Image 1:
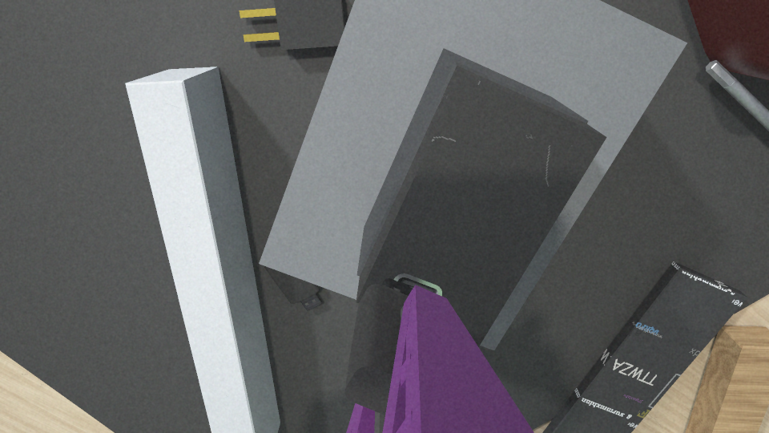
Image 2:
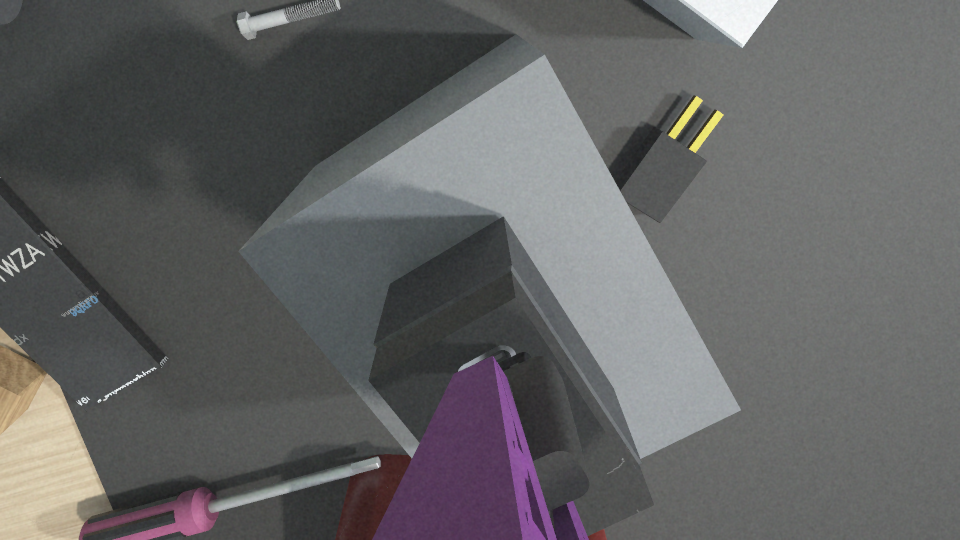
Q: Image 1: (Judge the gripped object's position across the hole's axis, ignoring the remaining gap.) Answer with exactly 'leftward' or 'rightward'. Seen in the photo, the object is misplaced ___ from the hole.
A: leftward

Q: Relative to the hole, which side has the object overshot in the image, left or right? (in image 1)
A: Left

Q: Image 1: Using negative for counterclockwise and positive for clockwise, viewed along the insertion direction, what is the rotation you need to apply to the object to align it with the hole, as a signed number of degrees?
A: -3°

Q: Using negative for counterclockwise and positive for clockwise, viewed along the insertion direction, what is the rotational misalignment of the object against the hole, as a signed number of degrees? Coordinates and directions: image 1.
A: +3°

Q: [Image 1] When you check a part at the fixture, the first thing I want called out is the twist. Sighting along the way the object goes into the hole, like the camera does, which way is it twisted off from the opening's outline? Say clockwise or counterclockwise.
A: clockwise

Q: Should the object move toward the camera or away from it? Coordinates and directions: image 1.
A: away
